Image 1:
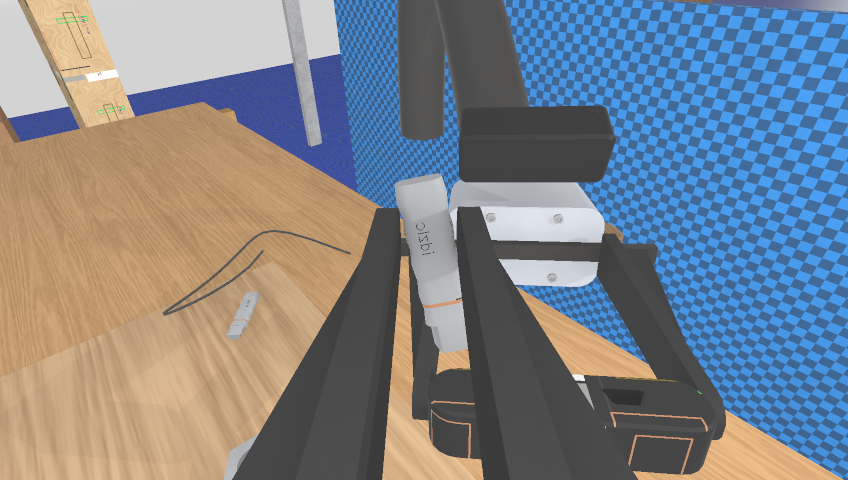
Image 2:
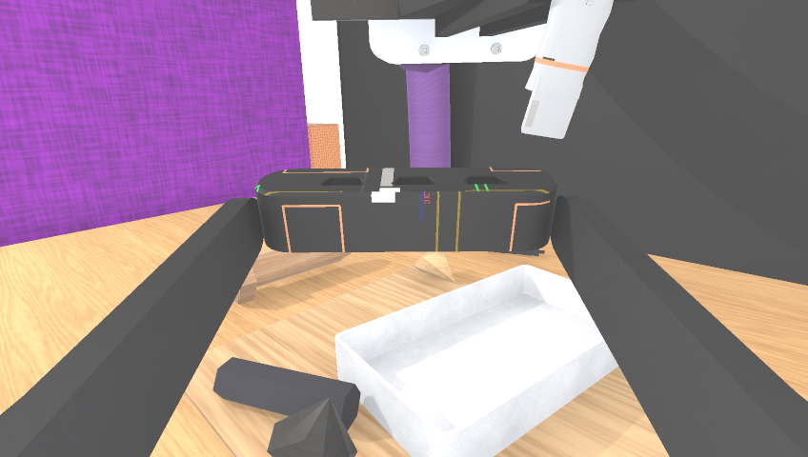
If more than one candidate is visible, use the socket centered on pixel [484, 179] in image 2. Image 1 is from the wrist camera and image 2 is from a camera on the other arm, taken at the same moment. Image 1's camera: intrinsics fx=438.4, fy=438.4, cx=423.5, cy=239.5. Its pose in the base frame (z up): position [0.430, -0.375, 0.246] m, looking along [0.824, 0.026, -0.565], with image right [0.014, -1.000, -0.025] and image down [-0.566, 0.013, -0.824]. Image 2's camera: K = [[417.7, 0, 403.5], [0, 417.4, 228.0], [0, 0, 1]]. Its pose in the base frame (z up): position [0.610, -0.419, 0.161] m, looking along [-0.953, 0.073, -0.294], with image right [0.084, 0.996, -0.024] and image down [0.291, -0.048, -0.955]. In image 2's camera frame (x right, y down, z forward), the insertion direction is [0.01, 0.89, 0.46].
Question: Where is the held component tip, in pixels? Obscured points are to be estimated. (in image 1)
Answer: [454, 345]
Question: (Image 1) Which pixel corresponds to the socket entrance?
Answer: [493, 388]
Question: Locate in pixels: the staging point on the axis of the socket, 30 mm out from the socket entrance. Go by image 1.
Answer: [498, 296]
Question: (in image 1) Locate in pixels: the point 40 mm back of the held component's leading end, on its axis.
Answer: [424, 211]
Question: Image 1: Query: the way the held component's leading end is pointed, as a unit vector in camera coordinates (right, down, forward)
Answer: [0.20, 0.91, 0.37]
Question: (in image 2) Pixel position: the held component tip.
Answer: [538, 133]
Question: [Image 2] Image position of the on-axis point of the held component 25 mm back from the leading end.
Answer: [578, 14]
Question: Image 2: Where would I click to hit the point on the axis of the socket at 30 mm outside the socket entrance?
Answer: [495, 50]
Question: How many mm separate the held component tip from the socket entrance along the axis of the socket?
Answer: 12.3 mm
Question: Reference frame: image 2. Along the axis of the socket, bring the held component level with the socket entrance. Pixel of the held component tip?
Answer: [531, 182]
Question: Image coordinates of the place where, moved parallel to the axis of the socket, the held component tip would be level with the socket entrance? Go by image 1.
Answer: [453, 380]
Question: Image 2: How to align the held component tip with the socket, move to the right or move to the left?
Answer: Left
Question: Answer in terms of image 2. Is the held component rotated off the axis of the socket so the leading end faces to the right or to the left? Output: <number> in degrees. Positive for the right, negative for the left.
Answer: -11
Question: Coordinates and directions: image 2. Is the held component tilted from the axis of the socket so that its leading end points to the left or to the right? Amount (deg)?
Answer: Left, 11 deg
